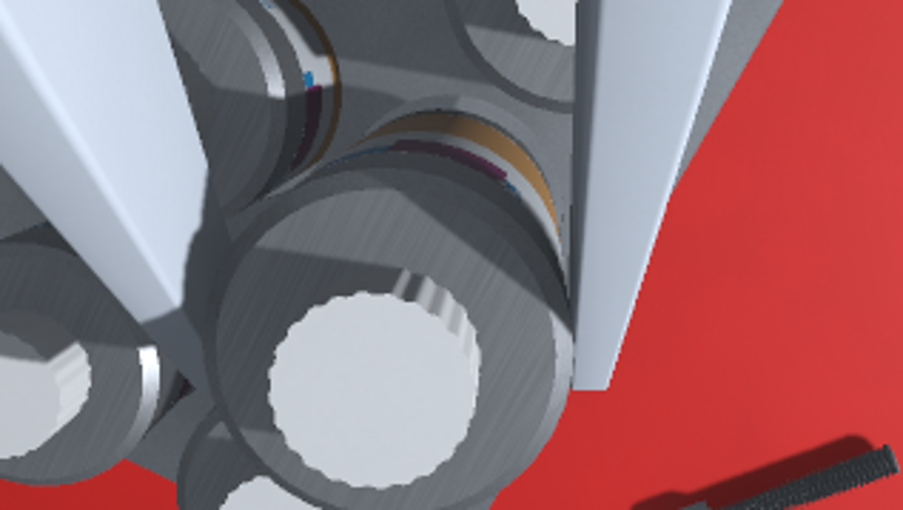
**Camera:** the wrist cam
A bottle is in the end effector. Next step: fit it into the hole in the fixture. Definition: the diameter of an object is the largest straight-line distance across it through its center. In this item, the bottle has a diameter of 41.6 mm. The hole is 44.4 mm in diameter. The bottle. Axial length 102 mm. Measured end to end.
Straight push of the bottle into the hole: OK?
Yes. It's lined up and straight, so push it straight in.
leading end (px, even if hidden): (443, 220)
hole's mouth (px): (450, 209)
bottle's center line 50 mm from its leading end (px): (419, 279)
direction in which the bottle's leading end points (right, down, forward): [-0.01, -0.26, 0.97]
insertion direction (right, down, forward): [-0.01, -0.26, 0.97]
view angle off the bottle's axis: 10.6 degrees
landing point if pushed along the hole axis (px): (448, 211)
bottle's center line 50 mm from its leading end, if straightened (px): (417, 278)
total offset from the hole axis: 0.5 mm
